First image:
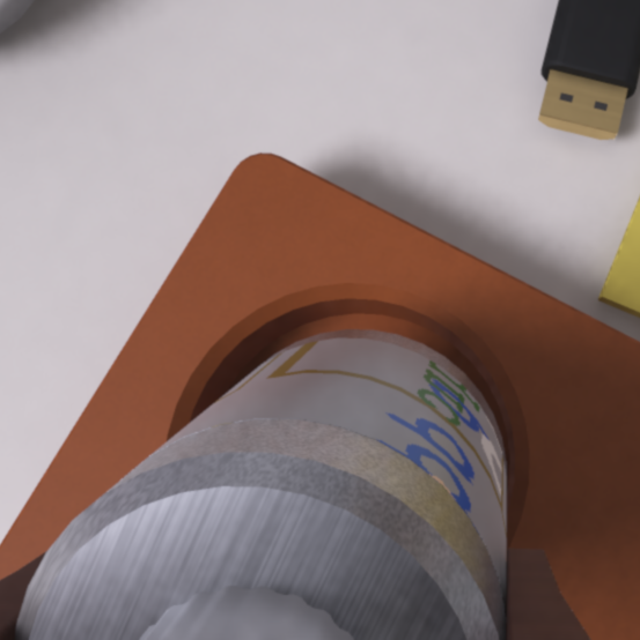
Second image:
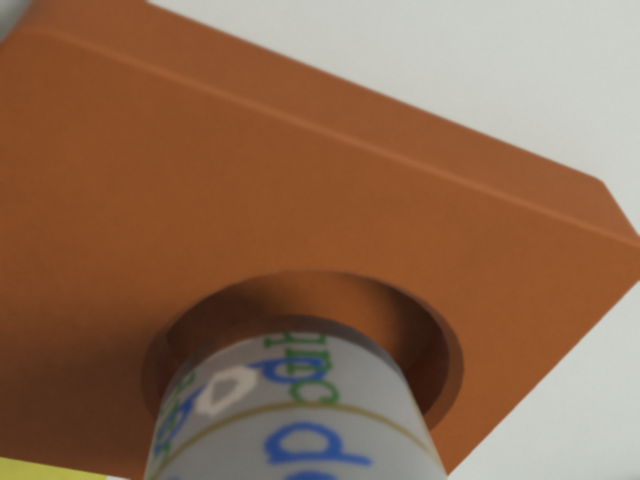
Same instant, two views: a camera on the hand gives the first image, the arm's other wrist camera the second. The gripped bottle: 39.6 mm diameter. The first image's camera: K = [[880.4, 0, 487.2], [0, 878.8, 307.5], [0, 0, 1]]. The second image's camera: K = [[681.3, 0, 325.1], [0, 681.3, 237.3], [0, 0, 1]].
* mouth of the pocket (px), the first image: (348, 459)
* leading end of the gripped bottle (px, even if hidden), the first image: (363, 466)
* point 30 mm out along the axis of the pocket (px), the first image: (319, 451)
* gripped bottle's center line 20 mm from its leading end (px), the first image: (335, 525)
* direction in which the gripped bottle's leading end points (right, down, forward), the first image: [0.02, -0.16, 0.99]
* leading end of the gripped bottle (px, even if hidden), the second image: (287, 424)
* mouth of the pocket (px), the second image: (304, 388)
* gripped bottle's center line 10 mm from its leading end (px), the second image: (291, 463)
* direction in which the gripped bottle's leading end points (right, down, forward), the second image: [-0.10, -0.31, 0.94]
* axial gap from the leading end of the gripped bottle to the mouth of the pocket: 0.007 m
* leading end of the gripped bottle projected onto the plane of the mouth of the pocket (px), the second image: (286, 385)
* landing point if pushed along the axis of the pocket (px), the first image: (368, 467)

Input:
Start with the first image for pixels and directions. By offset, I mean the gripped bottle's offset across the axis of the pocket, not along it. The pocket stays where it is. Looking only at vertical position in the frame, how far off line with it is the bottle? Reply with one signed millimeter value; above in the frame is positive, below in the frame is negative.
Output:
-1 mm

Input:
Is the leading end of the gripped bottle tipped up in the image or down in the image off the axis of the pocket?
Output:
up

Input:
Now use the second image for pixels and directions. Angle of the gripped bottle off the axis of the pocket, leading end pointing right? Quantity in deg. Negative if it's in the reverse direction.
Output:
-2

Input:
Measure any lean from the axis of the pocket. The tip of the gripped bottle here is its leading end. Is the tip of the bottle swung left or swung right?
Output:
It's swung left.
